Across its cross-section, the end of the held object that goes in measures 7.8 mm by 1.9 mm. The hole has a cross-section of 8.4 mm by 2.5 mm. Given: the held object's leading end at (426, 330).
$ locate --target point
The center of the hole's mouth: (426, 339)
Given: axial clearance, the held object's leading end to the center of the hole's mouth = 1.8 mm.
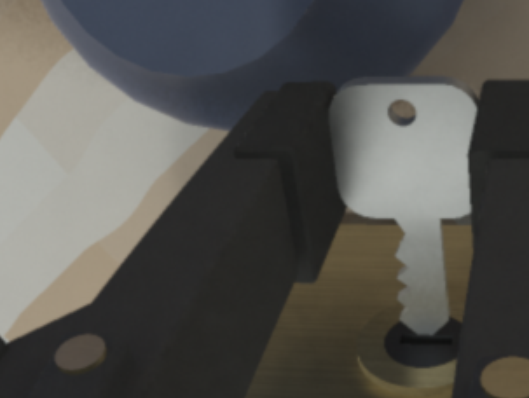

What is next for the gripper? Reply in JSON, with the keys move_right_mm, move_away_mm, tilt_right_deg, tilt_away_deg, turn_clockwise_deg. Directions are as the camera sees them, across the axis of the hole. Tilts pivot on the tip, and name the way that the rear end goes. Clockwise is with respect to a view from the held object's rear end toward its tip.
{"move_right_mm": -0.1, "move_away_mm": -0.2, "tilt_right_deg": 0, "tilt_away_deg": 0, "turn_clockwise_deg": 0}
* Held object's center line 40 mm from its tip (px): (403, 99)
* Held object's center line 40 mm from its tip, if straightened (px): (401, 99)
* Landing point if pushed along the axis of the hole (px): (427, 339)
